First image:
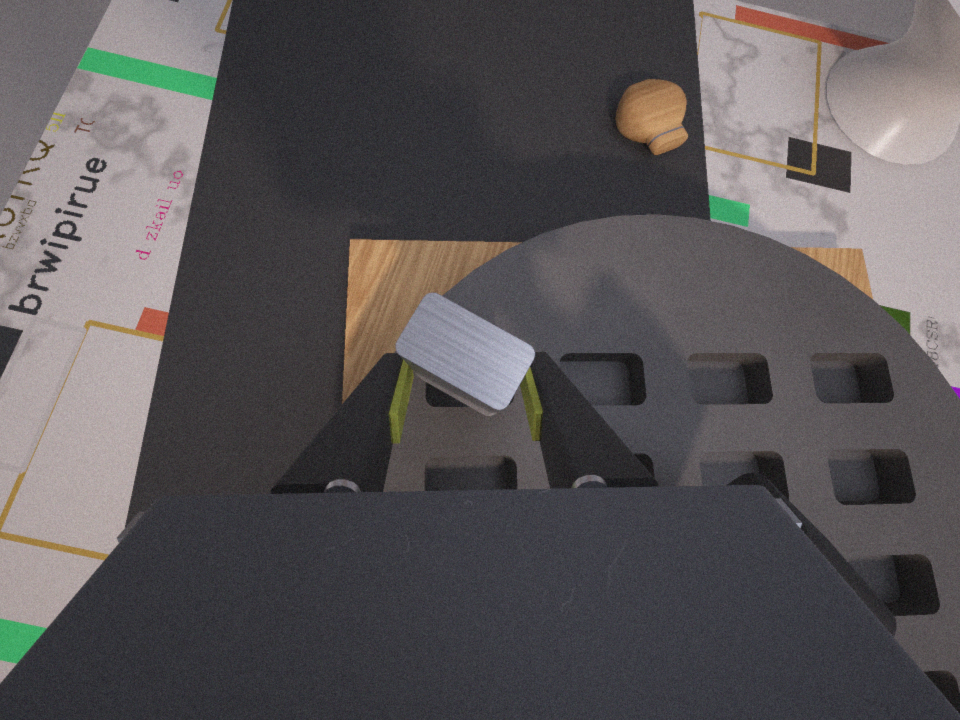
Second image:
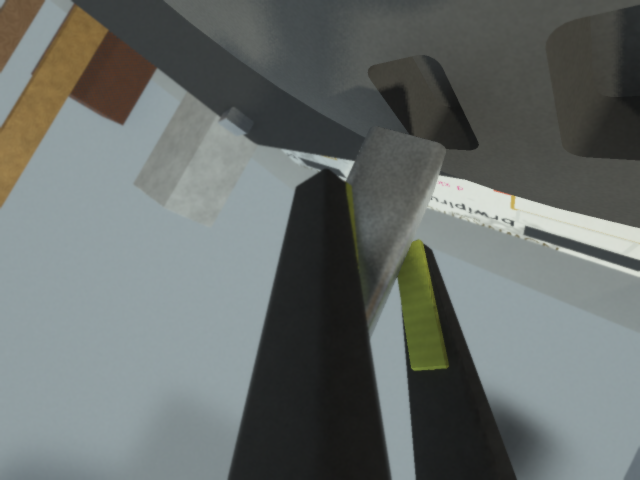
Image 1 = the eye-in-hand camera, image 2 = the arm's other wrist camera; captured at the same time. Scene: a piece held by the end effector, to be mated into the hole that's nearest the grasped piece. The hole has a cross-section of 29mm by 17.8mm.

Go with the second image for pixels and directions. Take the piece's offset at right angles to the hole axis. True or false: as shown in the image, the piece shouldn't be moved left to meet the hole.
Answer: False
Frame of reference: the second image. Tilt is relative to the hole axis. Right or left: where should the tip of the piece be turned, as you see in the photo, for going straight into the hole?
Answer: right
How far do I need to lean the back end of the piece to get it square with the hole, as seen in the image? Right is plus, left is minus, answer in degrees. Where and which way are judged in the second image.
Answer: -4.6°
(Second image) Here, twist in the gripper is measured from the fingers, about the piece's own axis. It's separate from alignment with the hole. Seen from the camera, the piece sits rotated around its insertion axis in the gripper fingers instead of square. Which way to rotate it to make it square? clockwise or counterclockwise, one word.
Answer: counterclockwise
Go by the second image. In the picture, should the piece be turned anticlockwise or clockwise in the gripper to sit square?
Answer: anticlockwise
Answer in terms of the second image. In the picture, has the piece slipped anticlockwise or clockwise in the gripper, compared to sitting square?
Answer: clockwise
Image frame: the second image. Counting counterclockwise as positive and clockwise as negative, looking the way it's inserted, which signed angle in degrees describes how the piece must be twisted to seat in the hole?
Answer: 30.3°
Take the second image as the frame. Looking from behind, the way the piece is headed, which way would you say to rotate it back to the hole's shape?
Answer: Counterclockwise.
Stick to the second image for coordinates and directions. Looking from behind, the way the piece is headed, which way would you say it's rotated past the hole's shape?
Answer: Clockwise.
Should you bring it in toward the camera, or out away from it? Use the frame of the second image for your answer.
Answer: In toward the camera
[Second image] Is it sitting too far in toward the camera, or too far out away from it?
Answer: Too far out away from it
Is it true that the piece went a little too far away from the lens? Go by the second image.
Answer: Yes
